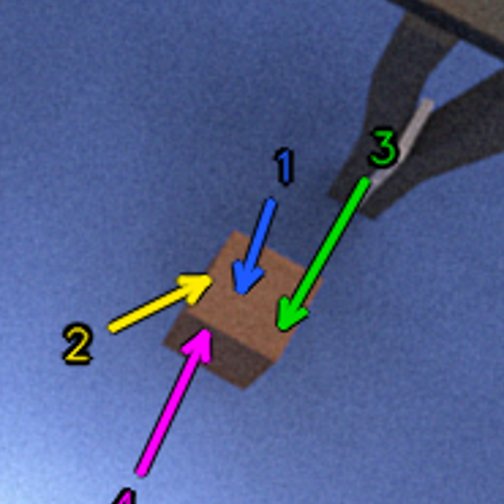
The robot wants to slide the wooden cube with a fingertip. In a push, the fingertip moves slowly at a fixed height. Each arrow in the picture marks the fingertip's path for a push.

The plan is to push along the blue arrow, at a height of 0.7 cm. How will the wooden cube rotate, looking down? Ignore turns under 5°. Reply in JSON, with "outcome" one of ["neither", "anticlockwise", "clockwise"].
{"outcome": "neither"}
